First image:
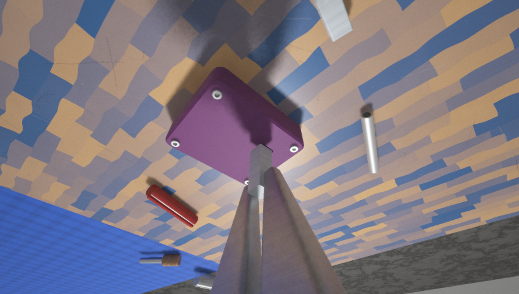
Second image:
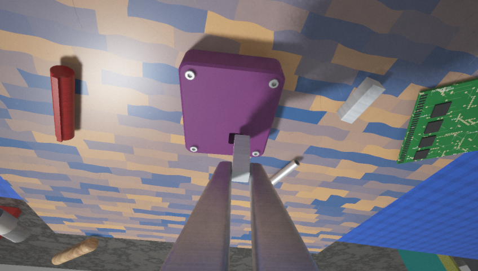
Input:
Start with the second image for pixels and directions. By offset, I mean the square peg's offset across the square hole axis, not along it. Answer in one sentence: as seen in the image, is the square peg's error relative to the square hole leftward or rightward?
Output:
Its error is rightward.

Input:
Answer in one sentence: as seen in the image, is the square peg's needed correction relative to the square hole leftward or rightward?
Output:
Its needed correction is leftward.

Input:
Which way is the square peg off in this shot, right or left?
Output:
It's off to the right.

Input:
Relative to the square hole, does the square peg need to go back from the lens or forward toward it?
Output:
Back from the lens, 3.0 mm.

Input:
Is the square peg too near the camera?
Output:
Yes

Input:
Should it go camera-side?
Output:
No.

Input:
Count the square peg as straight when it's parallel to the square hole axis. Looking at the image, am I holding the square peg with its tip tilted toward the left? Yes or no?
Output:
No
